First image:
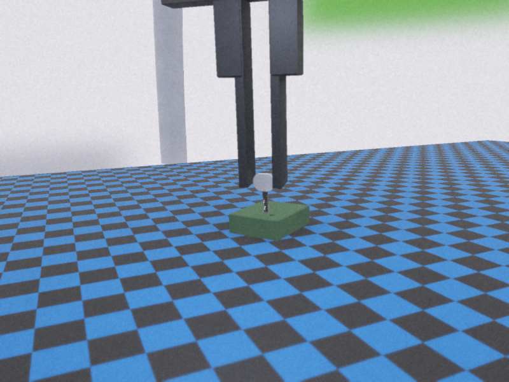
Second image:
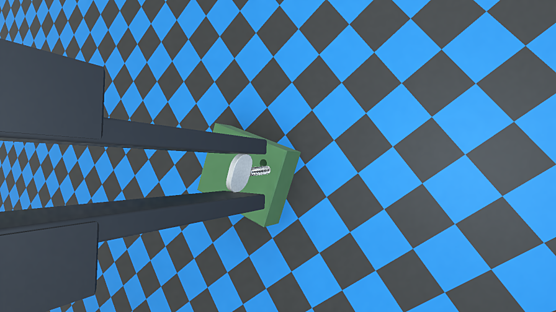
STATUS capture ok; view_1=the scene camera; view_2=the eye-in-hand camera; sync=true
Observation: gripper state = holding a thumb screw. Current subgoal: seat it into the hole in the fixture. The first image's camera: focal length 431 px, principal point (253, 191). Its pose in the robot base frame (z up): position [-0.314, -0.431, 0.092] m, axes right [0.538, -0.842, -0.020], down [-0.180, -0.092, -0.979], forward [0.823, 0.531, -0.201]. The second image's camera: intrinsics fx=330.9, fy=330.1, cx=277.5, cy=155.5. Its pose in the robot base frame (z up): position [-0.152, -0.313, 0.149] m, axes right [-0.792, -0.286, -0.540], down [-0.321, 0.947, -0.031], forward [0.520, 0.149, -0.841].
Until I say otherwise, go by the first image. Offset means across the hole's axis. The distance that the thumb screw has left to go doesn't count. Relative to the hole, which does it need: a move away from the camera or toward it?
away
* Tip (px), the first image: (266, 212)
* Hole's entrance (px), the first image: (272, 215)
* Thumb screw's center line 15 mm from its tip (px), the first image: (264, 190)
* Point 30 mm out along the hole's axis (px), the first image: (271, 172)
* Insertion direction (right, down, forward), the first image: [0.02, 0.98, 0.20]
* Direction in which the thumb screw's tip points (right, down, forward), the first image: [0.07, 0.98, 0.19]
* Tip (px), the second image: (267, 169)
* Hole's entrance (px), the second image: (263, 163)
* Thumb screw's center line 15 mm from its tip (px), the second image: (248, 171)
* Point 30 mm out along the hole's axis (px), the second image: (221, 162)
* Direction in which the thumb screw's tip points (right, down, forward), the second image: [0.54, -0.02, 0.84]
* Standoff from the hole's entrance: 3.3 mm
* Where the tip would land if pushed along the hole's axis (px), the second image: (271, 169)
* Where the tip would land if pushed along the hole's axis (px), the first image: (266, 216)
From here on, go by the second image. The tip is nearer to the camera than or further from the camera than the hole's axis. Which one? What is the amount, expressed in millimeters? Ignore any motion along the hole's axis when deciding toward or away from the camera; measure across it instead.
4.8 mm nearer
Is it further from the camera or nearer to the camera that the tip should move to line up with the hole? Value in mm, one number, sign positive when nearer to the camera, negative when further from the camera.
-4.8
